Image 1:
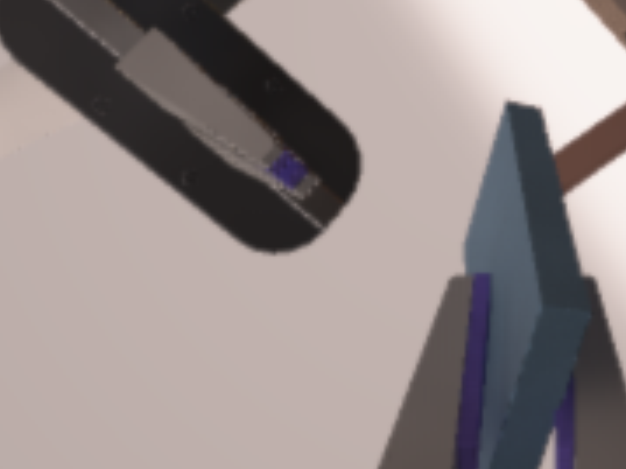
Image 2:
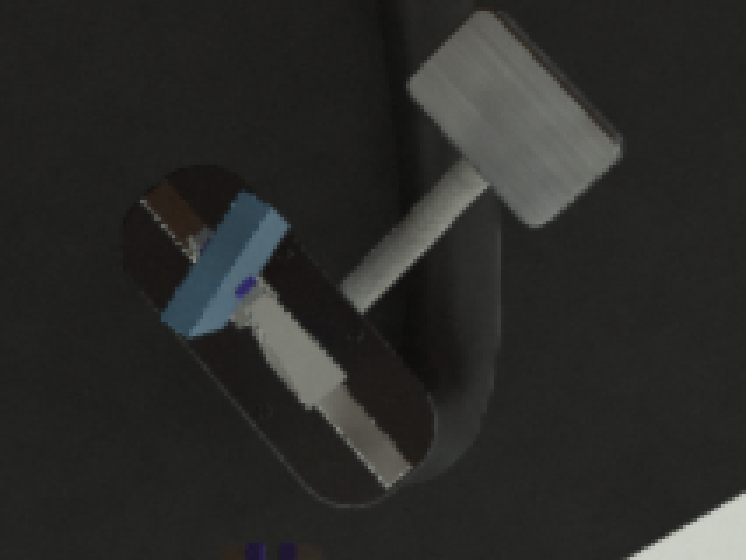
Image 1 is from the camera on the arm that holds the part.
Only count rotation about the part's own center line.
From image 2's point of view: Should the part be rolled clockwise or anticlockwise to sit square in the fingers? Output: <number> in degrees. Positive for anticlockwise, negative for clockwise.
-16

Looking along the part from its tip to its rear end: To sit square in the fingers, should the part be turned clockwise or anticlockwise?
clockwise

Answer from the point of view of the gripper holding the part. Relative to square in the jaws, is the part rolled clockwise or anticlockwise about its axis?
clockwise
